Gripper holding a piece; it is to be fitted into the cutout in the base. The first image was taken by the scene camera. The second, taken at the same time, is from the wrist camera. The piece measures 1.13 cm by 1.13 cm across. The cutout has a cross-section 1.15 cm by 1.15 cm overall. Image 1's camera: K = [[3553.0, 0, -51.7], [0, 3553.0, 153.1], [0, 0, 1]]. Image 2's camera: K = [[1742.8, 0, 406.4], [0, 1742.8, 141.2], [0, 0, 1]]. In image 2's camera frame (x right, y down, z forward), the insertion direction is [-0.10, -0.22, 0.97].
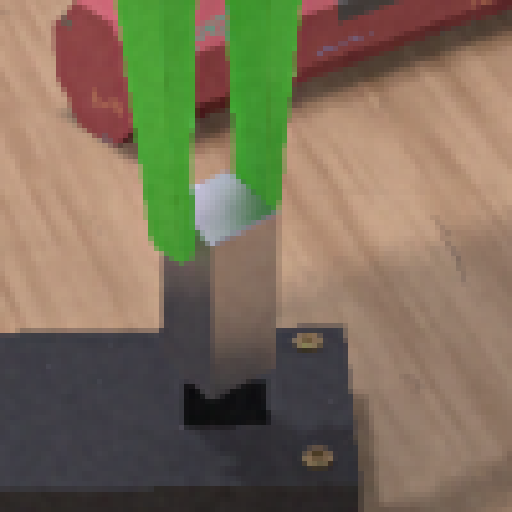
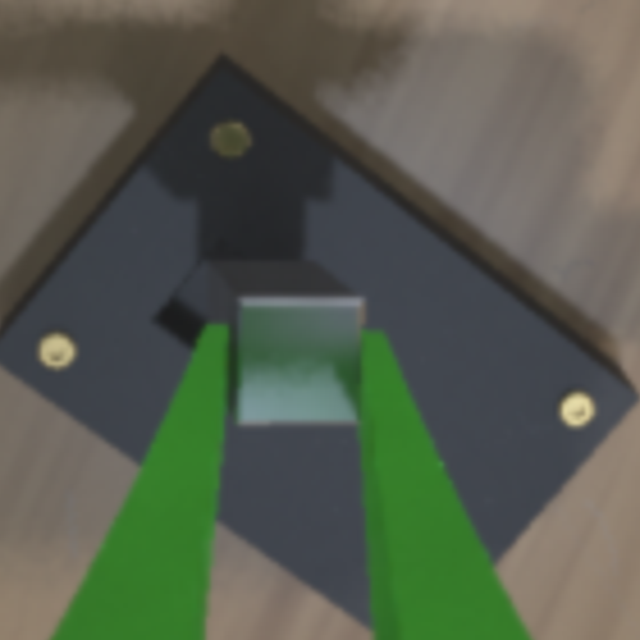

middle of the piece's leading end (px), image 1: x=218, y=363
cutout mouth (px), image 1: x=225, y=402
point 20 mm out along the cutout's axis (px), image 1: x=223, y=278
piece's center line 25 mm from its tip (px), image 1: x=219, y=223
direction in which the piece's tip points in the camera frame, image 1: [0.04, 0.78, 0.63]
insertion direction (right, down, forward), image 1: [0.05, 0.88, 0.47]
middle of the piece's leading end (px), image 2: x=260, y=313
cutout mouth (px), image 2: x=227, y=311
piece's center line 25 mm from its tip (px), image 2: x=295, y=356
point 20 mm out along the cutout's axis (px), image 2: x=228, y=373
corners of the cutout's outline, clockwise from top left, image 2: x=219, y=241, x=300, y=303, x=235, y=380, x=154, y=320
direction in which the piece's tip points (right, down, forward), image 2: [-0.21, -0.06, 0.98]
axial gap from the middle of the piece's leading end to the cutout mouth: 9 mm
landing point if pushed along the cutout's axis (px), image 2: x=258, y=287
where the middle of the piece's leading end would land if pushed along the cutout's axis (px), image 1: x=219, y=419
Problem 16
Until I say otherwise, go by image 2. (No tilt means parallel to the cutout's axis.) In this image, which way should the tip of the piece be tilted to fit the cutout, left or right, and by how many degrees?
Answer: Right, 6.4 degrees
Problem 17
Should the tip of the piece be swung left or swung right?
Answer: It should be swung right.
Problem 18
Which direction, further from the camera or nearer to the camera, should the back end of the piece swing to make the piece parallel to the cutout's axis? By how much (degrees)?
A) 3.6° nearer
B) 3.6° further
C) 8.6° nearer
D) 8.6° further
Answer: D
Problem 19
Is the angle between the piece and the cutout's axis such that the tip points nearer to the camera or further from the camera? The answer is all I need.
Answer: further
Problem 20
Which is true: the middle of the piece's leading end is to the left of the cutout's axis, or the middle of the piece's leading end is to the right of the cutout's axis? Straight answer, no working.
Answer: right
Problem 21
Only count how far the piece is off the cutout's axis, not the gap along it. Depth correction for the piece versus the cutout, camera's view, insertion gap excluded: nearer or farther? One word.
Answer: farther
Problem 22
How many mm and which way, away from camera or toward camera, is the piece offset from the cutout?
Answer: 3 mm toward the camera.
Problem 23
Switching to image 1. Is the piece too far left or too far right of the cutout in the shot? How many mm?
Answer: Left, 1 mm
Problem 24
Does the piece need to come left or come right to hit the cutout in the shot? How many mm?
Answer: Right, 1 mm
